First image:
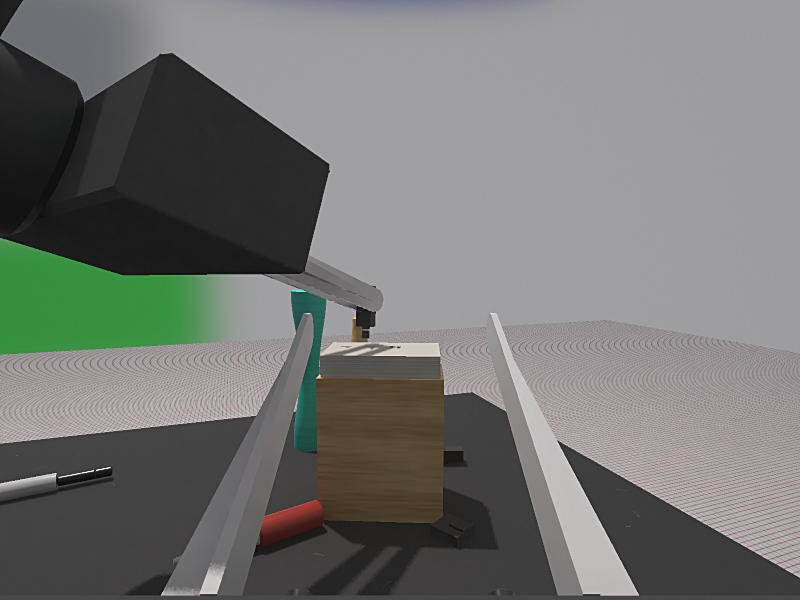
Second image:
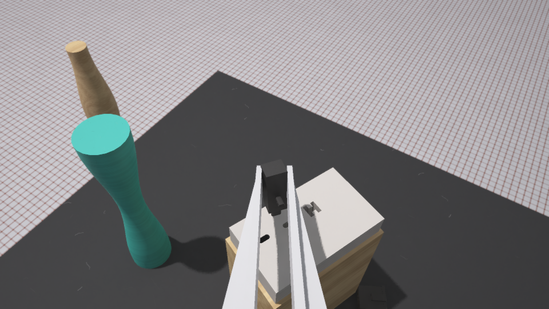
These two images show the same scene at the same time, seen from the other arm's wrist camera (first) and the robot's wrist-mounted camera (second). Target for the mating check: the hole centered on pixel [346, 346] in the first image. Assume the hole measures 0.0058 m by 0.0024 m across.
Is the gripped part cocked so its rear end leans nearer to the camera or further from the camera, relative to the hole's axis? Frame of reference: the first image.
further
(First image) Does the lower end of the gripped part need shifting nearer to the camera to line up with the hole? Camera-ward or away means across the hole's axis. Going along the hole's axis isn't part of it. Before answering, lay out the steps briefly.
The first image: tip at (365,338), hole at (346,346)
The second image: tip at (276,214), hole at (263,238)
Let g be the gap along the axis, d the offset away from the first image's camera, and s the offset to the right in the first image
s ≈ 11.7 mm
In the first image it looks 4.9 mm out along the axis: 0.98 g + 0.19 d = 4.9
In the second image it looks 5.6 mm across the axis (right is positive): -0.69 d + 0.72 s = 5.6
Solving: g = 4.2 mm, d = 4.1 mm
So: yes
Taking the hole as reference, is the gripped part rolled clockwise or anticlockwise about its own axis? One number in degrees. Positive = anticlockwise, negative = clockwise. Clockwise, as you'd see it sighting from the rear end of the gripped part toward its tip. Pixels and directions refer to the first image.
-16
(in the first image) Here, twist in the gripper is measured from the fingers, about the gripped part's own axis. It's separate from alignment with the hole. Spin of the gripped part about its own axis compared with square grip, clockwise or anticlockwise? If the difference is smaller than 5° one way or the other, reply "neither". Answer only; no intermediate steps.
anticlockwise
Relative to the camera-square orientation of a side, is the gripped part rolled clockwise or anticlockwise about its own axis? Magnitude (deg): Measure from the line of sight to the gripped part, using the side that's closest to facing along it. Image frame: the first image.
Can't tell exactly from this view: probably between 41° clockwise and 15° anticlockwise. A closer look or another angle would help.
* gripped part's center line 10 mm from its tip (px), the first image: (365,321)
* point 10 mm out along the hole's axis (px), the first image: (346,330)
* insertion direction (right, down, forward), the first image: [0.00, 1.00, 0.09]
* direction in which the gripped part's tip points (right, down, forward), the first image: [-0.02, 1.00, -0.03]
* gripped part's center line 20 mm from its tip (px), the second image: (274,186)
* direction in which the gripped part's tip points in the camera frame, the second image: [0.03, 0.72, 0.69]
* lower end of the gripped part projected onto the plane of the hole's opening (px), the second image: (275,218)
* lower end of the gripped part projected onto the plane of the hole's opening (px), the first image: (365,345)
